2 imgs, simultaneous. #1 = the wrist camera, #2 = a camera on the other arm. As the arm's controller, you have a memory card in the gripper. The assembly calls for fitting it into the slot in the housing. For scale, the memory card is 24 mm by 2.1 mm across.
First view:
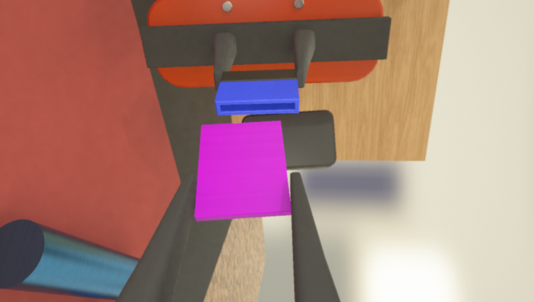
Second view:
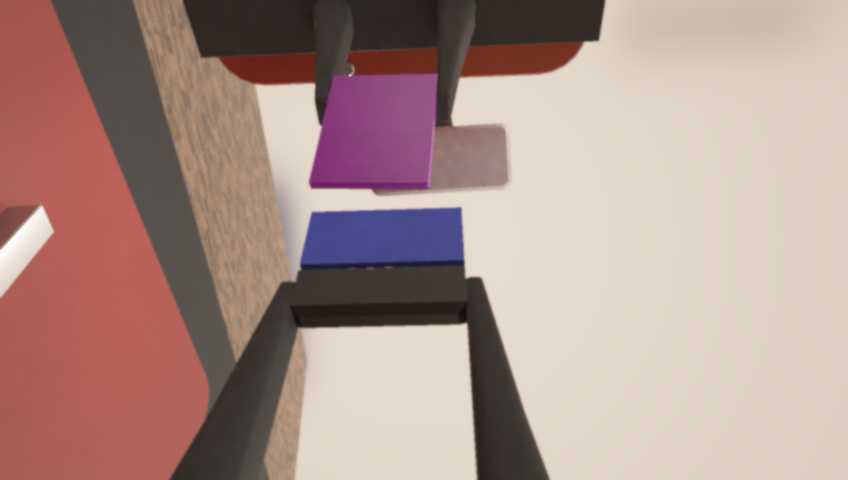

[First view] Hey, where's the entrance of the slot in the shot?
(257, 107)
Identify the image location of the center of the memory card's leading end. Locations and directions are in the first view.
(241, 124)
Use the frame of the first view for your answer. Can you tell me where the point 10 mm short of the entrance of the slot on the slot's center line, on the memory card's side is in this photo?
(255, 124)
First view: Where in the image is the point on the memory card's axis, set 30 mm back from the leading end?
(243, 209)
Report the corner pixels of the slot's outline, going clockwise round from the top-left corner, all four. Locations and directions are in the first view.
(219, 105), (294, 103), (294, 109), (220, 112)
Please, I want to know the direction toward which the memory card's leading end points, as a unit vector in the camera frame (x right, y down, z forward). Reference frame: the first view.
[-0.06, -0.76, 0.65]
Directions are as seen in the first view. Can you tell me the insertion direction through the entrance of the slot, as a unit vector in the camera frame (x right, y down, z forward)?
[0.02, -0.61, 0.79]
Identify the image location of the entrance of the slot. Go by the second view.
(387, 219)
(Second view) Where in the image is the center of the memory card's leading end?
(368, 186)
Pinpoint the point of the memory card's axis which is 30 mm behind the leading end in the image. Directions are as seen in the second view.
(384, 84)
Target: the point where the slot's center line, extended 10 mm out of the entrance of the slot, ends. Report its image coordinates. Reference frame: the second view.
(390, 185)
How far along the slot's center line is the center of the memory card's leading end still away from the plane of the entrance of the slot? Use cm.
1.00 cm
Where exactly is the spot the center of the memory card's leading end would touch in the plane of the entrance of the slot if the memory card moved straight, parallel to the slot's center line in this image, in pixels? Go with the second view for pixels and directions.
(364, 220)
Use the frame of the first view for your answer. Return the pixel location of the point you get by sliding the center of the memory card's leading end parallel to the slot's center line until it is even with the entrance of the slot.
(243, 108)
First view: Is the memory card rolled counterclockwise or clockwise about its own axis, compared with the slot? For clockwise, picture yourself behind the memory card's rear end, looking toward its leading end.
clockwise
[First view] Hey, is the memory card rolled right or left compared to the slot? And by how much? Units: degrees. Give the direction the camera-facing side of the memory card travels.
right, 2 deg
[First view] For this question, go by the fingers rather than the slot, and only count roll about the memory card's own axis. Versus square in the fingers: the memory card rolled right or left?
right
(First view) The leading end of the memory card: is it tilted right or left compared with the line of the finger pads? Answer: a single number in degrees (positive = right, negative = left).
-4
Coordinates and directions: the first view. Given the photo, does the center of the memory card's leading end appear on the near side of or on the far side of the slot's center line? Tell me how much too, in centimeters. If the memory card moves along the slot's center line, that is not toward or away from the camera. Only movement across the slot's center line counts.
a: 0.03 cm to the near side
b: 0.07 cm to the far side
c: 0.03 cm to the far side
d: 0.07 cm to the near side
b
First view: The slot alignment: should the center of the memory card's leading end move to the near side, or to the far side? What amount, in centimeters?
near side, 0.07 cm
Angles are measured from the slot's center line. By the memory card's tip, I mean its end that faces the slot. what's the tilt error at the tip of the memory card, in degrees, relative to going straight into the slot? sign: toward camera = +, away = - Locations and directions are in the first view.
+12°
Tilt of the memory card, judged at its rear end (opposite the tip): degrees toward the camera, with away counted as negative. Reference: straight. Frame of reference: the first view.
-12°
